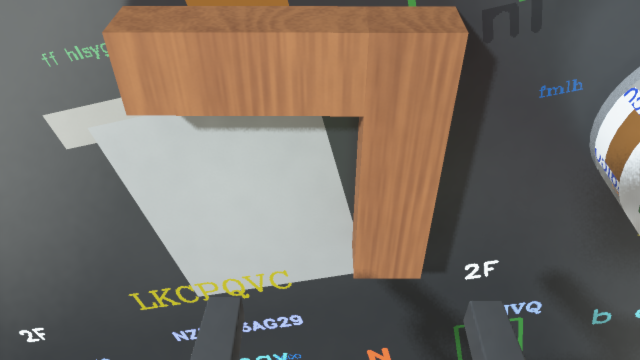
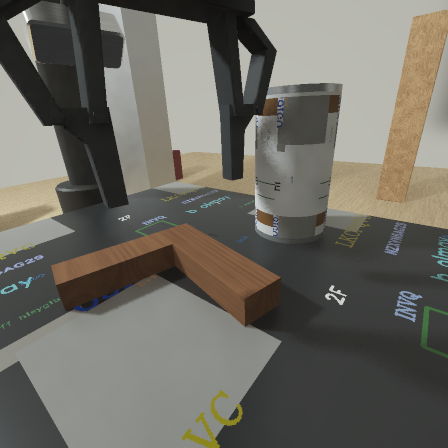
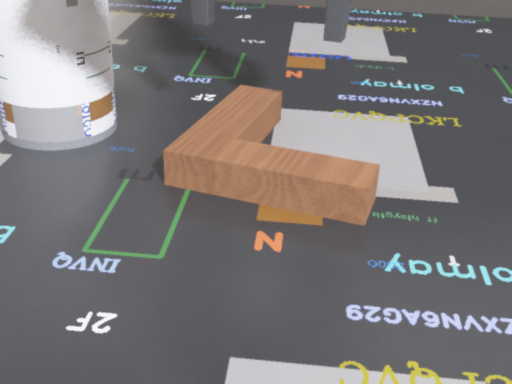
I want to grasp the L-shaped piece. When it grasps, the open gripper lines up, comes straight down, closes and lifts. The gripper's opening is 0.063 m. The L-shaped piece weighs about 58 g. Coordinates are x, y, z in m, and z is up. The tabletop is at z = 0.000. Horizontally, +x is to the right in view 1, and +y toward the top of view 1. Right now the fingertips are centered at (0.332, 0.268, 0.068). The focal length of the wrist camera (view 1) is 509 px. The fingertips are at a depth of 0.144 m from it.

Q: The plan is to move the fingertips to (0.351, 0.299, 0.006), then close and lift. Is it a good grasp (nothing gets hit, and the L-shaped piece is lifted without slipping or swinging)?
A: No

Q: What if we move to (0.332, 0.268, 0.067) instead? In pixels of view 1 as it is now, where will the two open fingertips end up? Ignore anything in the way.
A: (243, 306) and (465, 309)

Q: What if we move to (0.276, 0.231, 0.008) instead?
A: (136, 240) and (286, 242)

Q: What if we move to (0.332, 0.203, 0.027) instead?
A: (270, 318) and (417, 320)

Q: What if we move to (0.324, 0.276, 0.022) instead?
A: (233, 181) and (418, 184)

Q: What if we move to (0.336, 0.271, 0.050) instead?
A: (261, 252) and (466, 255)
